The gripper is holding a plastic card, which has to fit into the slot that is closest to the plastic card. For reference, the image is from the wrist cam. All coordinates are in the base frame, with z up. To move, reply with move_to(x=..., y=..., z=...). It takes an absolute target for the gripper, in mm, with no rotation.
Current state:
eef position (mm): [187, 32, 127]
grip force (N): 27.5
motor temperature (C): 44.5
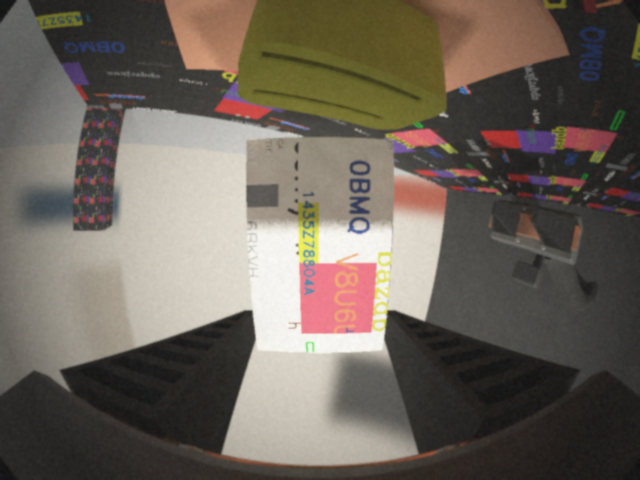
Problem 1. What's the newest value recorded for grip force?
27.5 N
